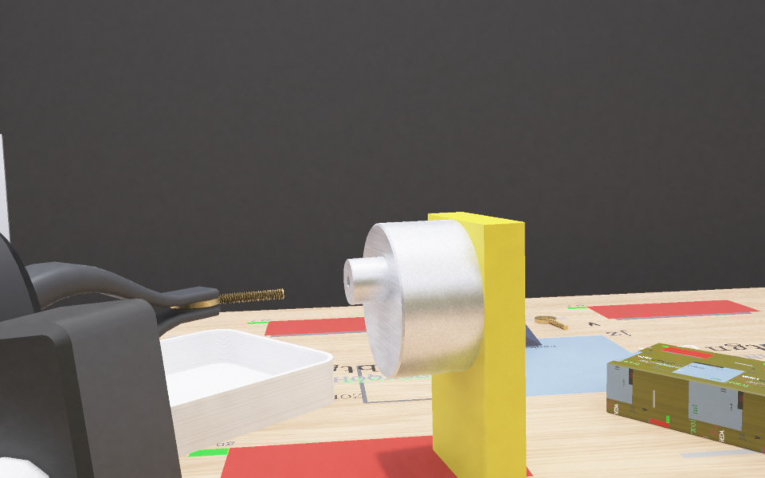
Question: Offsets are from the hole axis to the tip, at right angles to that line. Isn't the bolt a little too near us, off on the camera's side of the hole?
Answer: Yes
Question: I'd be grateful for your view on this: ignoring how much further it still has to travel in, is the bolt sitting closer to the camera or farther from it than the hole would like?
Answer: closer
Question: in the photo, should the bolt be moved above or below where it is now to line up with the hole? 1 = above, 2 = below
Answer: 1
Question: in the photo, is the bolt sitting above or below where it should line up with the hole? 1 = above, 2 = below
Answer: 2
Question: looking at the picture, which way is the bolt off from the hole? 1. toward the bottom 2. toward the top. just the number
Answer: 1
